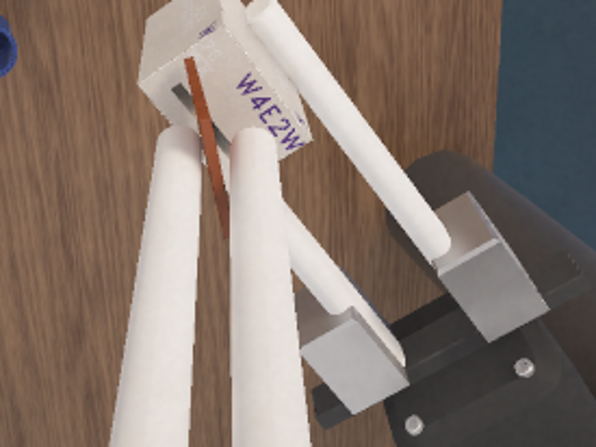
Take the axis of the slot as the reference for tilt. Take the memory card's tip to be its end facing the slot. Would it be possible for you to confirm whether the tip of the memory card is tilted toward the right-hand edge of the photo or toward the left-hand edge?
It is tilted toward the left-hand edge.
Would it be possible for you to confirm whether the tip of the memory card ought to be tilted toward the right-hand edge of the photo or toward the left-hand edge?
It ought to be tilted toward the right-hand edge.
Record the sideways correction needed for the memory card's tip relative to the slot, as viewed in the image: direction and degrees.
Right, 5°
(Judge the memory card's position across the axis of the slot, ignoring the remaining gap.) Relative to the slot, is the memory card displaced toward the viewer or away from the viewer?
Toward the viewer
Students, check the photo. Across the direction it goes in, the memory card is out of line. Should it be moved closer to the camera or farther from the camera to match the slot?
Farther
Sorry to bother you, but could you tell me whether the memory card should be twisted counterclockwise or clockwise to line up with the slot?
Counterclockwise
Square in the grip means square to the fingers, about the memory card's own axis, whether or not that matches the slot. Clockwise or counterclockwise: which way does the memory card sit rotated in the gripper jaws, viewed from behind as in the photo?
Counterclockwise
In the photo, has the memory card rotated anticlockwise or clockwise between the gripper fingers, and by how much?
It has rotated 12° anticlockwise between the fingers.
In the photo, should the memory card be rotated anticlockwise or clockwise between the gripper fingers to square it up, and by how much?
It should be rotated 12° clockwise between the fingers.
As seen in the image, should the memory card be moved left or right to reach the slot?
Right
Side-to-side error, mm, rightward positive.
-2.0 mm
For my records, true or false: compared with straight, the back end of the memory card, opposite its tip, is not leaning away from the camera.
True
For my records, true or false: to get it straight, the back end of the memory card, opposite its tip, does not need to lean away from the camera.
False
